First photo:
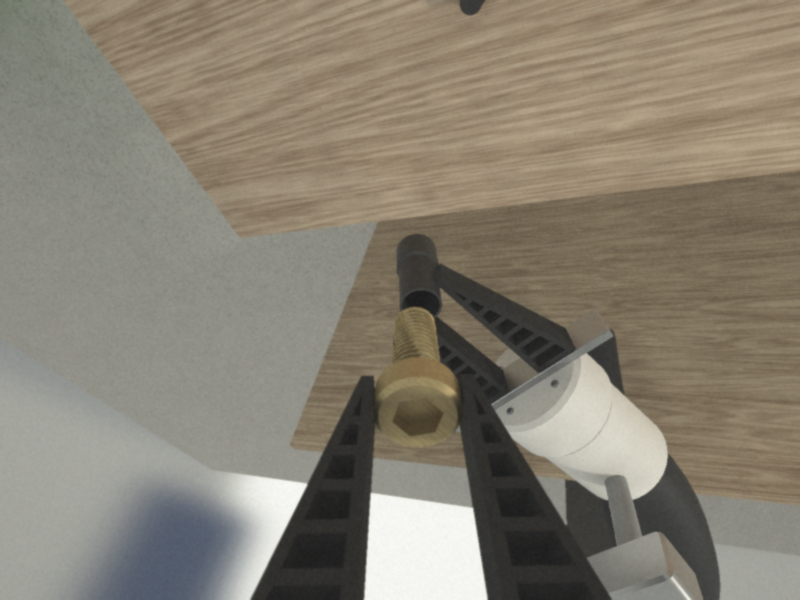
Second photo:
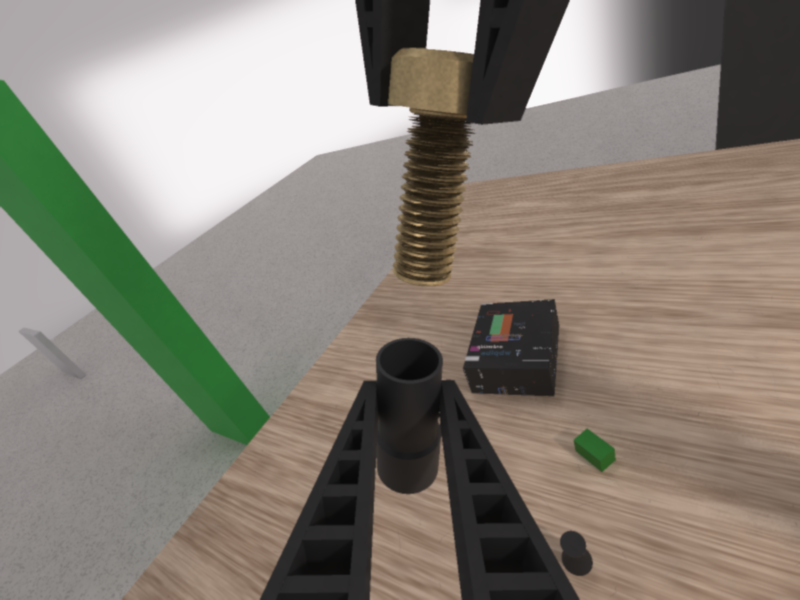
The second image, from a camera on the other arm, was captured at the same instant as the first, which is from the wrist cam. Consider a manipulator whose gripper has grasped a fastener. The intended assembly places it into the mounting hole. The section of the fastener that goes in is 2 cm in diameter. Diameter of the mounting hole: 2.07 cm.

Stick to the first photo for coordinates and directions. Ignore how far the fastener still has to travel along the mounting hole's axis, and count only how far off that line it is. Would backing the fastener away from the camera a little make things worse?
No
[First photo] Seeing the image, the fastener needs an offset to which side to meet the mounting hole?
The right
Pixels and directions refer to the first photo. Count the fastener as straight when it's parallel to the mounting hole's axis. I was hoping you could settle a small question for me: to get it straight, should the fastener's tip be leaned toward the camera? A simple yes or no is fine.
Yes
